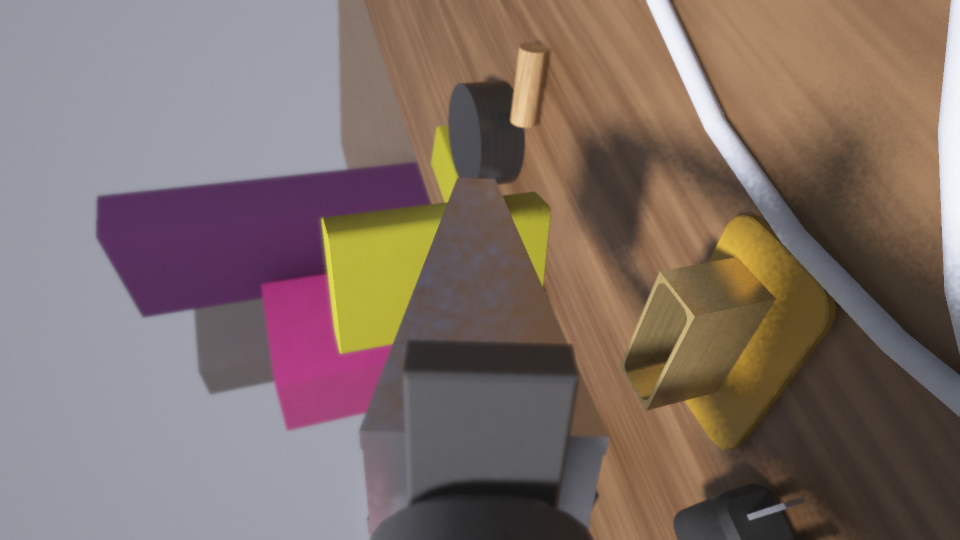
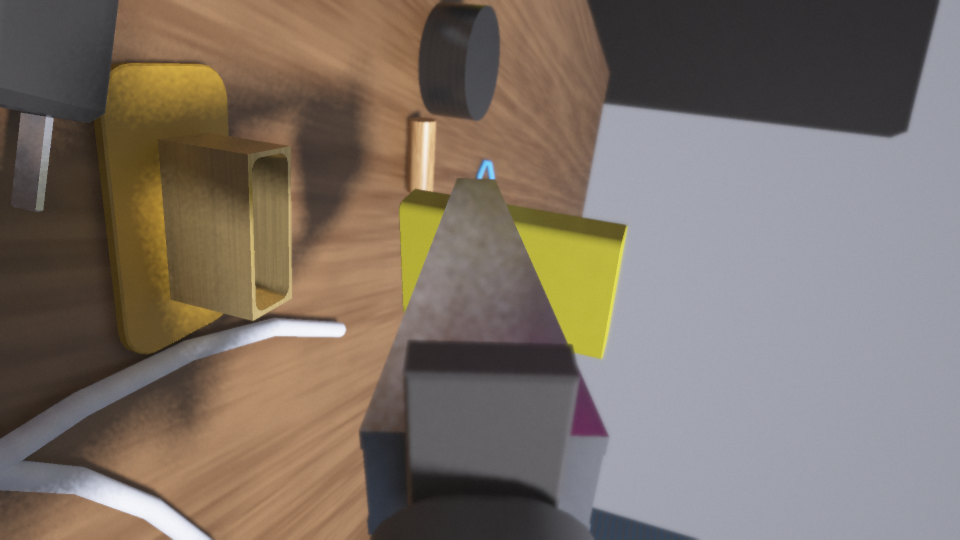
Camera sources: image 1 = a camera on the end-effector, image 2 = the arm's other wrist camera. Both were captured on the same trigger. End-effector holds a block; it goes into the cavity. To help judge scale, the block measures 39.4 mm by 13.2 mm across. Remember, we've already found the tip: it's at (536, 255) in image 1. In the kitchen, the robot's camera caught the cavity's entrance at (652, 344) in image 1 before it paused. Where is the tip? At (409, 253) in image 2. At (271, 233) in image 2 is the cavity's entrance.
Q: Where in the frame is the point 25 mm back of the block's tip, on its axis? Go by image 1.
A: (459, 268)
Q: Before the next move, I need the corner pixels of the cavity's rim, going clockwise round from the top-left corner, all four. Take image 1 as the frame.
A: (660, 277), (690, 316), (645, 404), (622, 367)
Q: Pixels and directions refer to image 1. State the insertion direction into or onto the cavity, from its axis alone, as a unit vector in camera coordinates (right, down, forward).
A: [0.94, -0.15, 0.29]
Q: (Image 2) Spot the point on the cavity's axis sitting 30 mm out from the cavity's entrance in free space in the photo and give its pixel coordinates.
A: (374, 254)
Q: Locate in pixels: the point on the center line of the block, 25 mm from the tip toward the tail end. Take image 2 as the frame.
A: (487, 268)
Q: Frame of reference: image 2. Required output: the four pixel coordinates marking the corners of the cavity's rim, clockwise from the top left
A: (251, 159), (287, 151), (289, 295), (256, 314)
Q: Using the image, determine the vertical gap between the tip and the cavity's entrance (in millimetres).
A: 24.9
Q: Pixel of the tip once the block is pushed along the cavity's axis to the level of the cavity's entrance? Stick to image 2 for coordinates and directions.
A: (338, 238)
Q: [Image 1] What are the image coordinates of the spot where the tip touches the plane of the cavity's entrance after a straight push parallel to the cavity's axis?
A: (607, 244)
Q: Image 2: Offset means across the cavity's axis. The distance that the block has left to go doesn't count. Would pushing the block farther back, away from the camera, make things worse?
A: Yes
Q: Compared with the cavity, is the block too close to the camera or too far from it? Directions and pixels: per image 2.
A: Too far
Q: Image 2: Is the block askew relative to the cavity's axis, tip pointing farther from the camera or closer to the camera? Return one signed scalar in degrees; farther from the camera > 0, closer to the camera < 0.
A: 0
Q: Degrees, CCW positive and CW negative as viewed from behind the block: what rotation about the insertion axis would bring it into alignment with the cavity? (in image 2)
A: -12°
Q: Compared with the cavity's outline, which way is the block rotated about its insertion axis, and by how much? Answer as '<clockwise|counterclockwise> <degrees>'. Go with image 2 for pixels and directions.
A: counterclockwise 12
